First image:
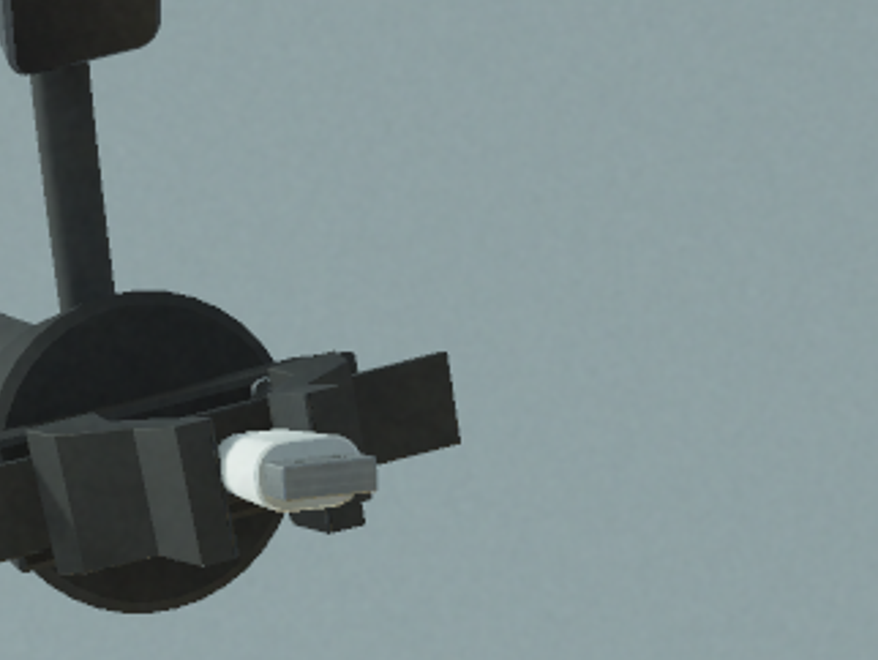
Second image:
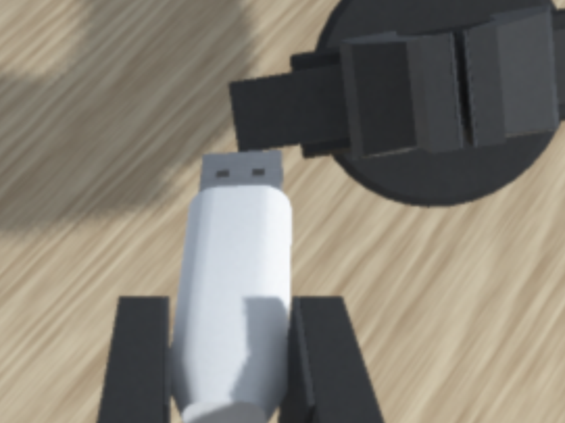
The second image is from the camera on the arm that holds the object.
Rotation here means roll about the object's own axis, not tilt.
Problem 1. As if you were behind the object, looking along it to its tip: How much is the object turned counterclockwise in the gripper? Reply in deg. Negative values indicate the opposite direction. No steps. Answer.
+8
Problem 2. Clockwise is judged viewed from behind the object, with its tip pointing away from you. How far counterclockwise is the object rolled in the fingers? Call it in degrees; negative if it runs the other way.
+8
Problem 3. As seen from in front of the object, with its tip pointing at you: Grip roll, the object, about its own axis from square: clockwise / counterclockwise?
clockwise
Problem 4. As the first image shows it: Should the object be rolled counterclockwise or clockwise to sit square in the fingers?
counterclockwise
